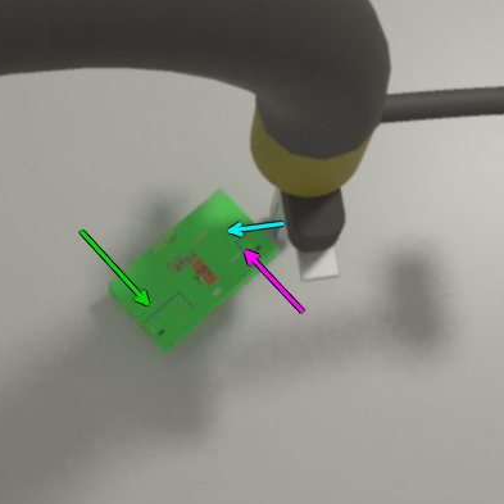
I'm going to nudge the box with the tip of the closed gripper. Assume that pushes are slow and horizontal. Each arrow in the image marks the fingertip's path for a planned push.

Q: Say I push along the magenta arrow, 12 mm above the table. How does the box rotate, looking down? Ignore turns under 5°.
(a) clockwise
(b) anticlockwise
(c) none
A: b
